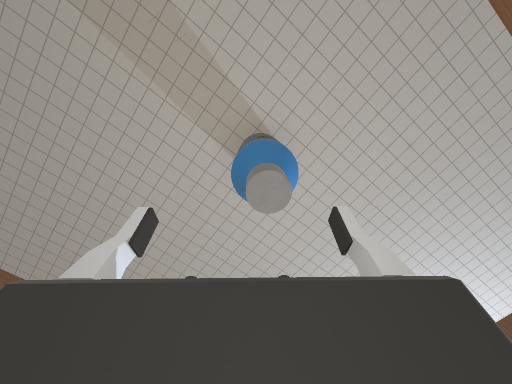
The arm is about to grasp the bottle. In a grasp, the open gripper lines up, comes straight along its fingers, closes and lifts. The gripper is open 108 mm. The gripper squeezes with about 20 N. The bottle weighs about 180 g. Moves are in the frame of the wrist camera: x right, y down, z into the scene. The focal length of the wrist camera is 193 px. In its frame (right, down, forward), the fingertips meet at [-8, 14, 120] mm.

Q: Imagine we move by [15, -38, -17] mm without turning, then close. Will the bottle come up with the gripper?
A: No
